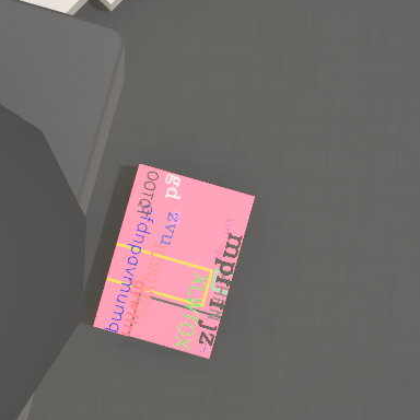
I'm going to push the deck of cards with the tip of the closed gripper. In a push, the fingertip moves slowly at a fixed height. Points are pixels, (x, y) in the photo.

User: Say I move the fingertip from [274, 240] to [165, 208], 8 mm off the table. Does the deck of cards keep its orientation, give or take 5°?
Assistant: No
